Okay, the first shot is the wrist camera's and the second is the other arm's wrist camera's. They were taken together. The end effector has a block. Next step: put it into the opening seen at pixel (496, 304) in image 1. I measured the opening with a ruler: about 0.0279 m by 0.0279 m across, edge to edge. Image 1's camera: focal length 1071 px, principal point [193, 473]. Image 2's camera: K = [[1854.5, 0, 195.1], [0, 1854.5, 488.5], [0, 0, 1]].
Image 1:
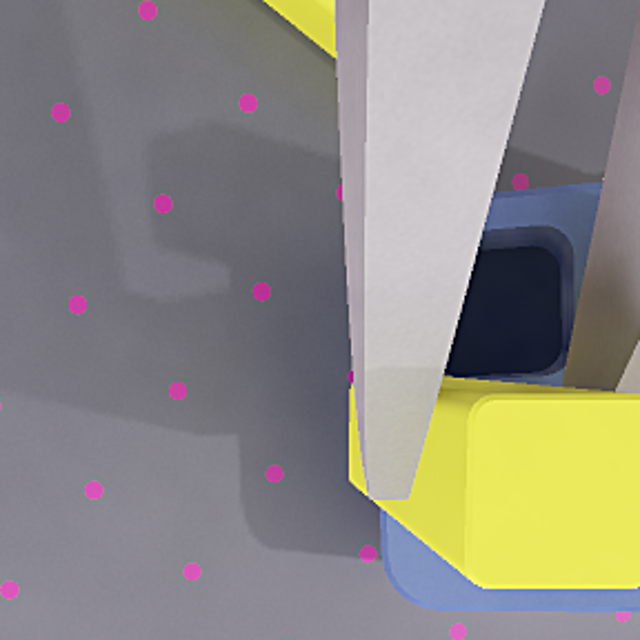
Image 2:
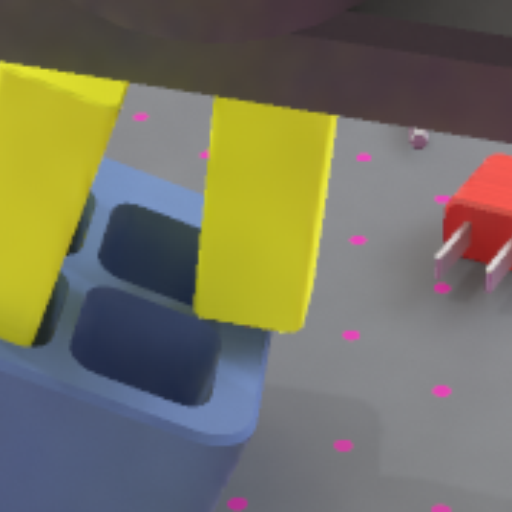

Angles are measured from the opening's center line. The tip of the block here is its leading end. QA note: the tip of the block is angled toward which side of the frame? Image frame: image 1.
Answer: Left

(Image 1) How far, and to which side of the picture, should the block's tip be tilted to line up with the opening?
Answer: 15° to the right

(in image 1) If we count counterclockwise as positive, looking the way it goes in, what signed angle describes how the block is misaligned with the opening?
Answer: -3°

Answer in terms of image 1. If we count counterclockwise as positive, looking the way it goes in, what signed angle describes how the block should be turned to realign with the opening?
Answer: 3°

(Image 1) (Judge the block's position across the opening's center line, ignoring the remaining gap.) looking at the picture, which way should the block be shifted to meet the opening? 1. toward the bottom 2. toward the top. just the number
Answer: 2

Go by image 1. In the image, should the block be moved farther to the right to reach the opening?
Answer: Yes

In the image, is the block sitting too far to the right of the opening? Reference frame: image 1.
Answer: No
